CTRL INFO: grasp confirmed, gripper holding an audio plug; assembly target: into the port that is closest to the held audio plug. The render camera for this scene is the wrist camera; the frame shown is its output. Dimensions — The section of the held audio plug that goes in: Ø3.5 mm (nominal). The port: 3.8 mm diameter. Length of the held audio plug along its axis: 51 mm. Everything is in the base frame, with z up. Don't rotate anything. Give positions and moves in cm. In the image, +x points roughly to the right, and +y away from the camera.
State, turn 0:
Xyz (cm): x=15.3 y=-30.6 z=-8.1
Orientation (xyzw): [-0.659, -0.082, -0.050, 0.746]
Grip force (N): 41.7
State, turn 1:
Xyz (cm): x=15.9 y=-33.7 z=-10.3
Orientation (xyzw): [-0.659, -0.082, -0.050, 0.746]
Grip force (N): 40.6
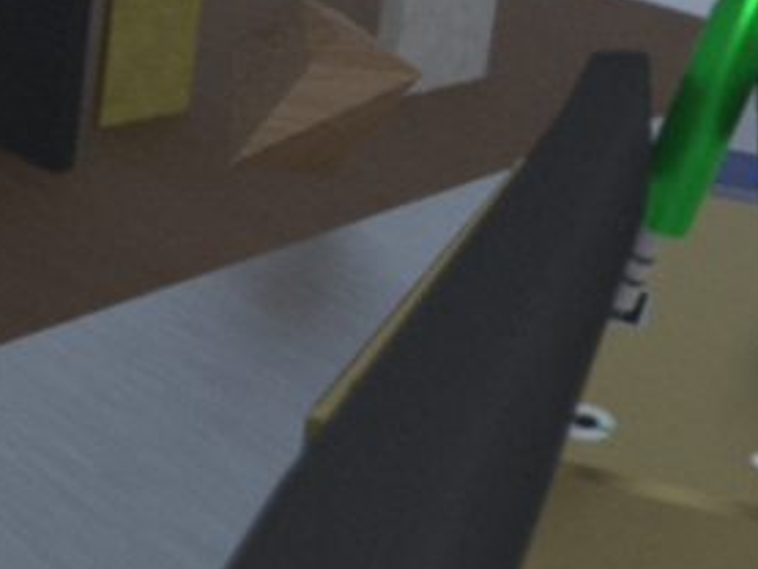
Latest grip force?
40.6 N
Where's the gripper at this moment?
x=15.9 y=-33.7 z=-10.3
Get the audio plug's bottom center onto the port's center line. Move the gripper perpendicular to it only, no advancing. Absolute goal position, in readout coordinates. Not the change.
x=15.7 y=-33.7 z=-10.3
